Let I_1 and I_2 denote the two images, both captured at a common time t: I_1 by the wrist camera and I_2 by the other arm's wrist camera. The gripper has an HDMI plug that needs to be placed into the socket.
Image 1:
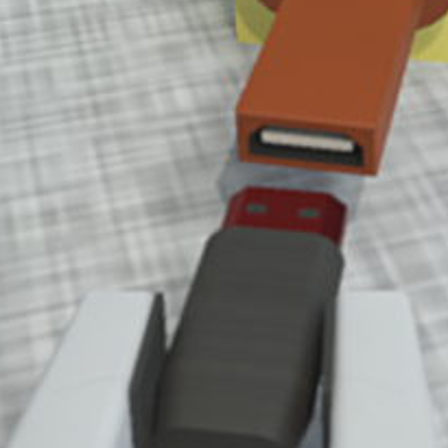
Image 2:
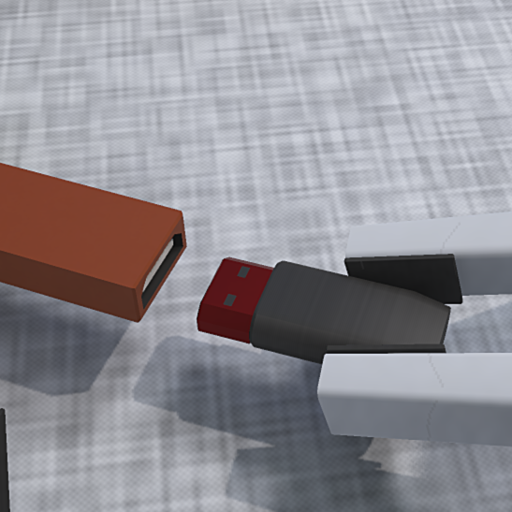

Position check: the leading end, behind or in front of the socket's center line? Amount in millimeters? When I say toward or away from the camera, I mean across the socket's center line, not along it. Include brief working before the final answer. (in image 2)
Image 2: leading end at (212, 289), socket at (162, 266)
Image 1: leading end at (289, 202), socket at (305, 145)
Let g be the gap along the axis, d the offset away from image 2's camera, and s the offset downward in image 2
s ≈ 1.3 mm
In image 2 it looks 8.6 mm out along the axis: 0.93 g + 0.36 d = 8.6
In image 1 it looks 0.5 mm across the axis (right is positive): 0.82 d - 0.58 s = 0.5
Solving: g = 8.7 mm, d = 1.5 mm
Final answer: Behind, 1.5 mm
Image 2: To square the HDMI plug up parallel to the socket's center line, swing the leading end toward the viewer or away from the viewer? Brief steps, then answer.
If it were straight, the HDMI plug would be seen about 72° from end-on
It's seen about 73° from end-on
Its back end leans 73 - 72 = 1° away from the viewer, so its leading end points toward the viewer
Final answer: Away
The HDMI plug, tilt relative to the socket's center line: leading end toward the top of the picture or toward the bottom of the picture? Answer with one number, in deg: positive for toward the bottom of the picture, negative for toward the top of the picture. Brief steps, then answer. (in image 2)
Leading end at (212, 289)
30 mm back along its center line: (394, 333)
If it were straight, that would be at (392, 340)
The difference has a component of 6.7 px toward the top of the picture
At about 6.55 px/mm, that's 6.7 / 6.55 = 1.0 mm
Its back end leans asin(1.0 / 30) = 2° that way, so its leading end points toward the bottom of the picture
Final answer: 2
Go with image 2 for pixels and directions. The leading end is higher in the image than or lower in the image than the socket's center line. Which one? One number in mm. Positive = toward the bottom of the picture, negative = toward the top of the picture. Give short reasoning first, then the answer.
Leading end at (212, 289), socket at (162, 266)
Gap along the axis ≈ 8.6 mm
Pushed straight in, it lands at (163, 275)
Its miss has a component of 8.2 px toward the bottom of the picture
Scale that way ≈ 6.24 px/mm
Offset = 8.2 / 6.24 = 1.3 mm
Final answer: 1.3
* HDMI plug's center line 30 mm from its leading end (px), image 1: (236, 394)
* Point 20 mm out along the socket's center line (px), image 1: (267, 253)
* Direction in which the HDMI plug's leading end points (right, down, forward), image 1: [0.13, -0.56, 0.81]
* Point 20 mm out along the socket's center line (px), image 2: (278, 299)
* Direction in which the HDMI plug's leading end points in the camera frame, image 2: [-0.95, -0.22, 0.20]
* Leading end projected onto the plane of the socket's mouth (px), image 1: (305, 158)
